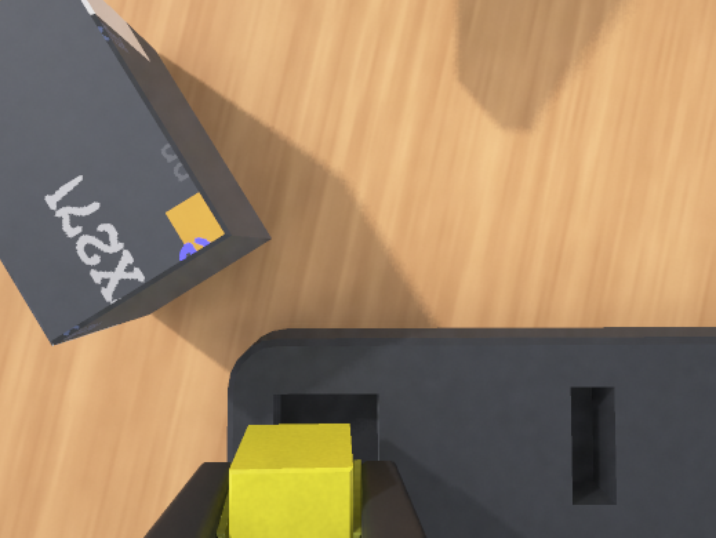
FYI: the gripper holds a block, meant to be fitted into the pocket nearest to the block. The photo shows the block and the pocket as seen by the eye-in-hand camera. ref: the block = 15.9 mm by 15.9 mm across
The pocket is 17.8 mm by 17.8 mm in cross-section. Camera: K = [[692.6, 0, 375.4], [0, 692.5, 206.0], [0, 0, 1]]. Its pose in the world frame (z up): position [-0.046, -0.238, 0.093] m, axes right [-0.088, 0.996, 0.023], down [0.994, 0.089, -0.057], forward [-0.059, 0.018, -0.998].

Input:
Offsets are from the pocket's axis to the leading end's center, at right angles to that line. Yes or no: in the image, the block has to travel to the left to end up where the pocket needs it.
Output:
No

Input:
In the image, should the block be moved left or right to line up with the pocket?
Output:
Right

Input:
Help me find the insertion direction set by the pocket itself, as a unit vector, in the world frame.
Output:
[0.00, 0.00, -1.00]

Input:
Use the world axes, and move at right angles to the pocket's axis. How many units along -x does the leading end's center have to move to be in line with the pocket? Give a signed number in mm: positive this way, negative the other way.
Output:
2

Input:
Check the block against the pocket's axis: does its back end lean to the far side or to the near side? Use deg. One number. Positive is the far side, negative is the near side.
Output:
1

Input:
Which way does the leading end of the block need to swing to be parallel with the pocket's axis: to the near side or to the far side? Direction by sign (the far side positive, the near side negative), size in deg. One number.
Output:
1

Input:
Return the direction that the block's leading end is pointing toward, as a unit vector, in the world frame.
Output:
[-0.03, -0.04, -1.00]

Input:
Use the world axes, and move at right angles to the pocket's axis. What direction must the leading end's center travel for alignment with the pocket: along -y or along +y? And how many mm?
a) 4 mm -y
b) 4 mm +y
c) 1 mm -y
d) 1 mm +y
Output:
b

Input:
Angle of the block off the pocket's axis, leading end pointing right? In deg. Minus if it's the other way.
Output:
-2

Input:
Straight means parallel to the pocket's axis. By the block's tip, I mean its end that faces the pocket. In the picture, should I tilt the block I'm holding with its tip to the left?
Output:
No

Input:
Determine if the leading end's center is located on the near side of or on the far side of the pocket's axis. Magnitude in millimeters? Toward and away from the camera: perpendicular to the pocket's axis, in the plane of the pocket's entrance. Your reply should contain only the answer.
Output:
far side, 3 mm
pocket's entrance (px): (326, 447)
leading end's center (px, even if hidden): (299, 474)
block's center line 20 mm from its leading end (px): (291, 529)
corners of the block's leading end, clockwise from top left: (251, 426), (347, 425), (346, 521), (251, 523)
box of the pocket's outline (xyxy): [272, 393, 379, 502]
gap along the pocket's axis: 7 mm
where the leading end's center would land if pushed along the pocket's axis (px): (302, 461)
